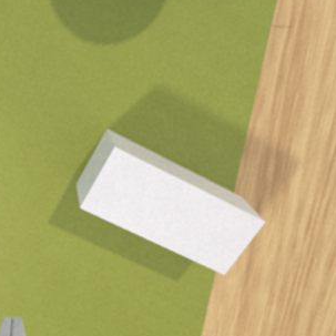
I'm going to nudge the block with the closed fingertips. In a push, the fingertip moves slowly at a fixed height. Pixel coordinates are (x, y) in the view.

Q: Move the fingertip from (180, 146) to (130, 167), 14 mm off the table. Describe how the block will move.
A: It slides, and turns counterclockwise by about 20° (seen from above).
